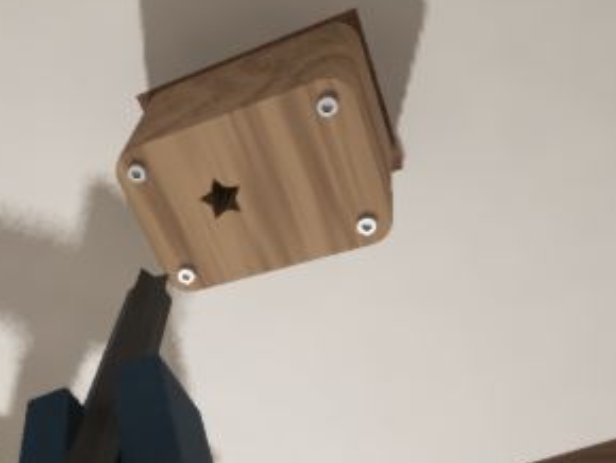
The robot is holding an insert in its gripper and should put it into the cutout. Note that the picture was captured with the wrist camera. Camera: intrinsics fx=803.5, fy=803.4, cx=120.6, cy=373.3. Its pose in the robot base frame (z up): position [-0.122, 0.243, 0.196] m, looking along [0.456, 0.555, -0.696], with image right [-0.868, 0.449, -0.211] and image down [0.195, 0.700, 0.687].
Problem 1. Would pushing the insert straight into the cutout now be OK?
Not yet. Swing the insert's rear end 15 degrees away from the viewer, pivoting on its tip. Turn it 2 degrees clockwise, as seen from its rear end. Shift the insert 7.5 mm to the right and 2.8 mm away from the viewer. Then slide it straight in.
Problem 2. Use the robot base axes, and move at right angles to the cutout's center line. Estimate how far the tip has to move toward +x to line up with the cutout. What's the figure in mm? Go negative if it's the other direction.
-3.9
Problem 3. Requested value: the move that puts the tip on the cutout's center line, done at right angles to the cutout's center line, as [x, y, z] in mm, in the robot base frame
[-3.9, 6.9, 0.5]
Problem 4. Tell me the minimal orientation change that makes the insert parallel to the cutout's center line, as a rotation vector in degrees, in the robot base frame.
[-10, 11, 1]
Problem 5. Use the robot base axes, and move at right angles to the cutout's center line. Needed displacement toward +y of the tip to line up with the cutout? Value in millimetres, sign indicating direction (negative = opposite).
6.9
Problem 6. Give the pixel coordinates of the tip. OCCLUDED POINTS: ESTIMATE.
[152, 287]
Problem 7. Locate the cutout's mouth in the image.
[221, 198]
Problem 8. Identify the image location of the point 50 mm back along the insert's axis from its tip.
[107, 424]
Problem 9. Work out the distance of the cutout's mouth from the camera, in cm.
18.8 cm
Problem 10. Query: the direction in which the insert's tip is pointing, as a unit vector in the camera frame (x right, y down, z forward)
[0.15, -0.45, 0.88]
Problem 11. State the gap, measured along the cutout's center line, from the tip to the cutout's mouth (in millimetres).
44.5 mm
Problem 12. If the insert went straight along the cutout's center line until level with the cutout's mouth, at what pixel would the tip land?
[194, 177]
